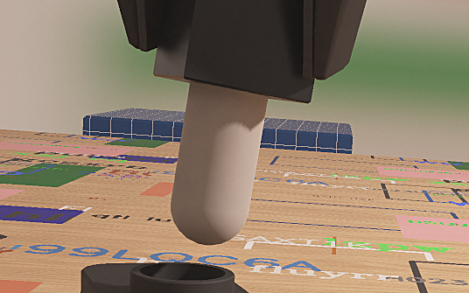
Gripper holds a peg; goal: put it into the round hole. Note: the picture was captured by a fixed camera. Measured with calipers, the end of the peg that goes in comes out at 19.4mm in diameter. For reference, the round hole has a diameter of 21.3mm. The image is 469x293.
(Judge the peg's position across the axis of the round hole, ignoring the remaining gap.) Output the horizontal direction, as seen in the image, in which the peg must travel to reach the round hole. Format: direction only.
left
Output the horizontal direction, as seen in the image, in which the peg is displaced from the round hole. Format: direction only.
right
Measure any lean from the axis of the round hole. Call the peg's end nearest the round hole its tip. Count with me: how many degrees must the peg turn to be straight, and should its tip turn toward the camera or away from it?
2.5 degrees, away from the camera.
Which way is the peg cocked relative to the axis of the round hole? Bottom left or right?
Left
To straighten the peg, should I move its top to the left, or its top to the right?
Top to the left
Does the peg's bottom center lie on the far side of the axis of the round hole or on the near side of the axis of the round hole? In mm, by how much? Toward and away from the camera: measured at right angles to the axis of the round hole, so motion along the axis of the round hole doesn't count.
Far side, 2 mm
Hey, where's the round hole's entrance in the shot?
(182, 271)
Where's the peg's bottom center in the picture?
(203, 243)
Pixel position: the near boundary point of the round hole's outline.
(182, 280)
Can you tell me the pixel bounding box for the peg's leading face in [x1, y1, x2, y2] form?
[196, 242, 211, 245]
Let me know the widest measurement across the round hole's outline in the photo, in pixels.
86 px
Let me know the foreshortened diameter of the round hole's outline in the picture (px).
17 px
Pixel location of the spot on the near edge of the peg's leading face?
(203, 244)
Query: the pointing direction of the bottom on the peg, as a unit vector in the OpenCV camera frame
[-0.18, 0.98, 0.11]
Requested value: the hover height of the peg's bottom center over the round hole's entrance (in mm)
7 mm
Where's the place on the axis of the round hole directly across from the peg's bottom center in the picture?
(184, 244)
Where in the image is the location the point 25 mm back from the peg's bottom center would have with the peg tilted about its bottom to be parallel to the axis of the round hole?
(207, 144)
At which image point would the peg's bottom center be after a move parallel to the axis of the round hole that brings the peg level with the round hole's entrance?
(202, 271)
